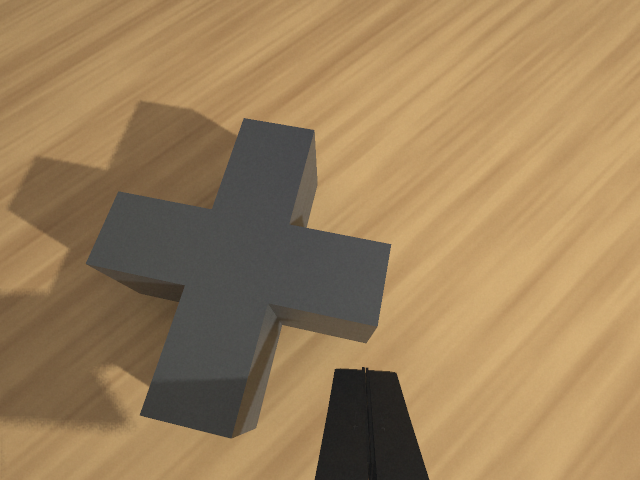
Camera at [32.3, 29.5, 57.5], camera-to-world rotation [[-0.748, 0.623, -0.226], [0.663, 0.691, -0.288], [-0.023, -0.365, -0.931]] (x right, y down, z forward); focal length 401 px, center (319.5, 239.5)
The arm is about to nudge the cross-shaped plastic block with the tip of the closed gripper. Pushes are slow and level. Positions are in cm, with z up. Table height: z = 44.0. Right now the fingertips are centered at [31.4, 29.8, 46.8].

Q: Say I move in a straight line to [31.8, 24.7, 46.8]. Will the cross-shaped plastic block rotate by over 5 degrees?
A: No

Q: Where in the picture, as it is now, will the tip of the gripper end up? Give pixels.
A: [229, 250]

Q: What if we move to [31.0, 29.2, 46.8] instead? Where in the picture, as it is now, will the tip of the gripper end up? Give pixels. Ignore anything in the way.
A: [355, 351]

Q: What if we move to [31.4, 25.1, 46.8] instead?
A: [249, 250]
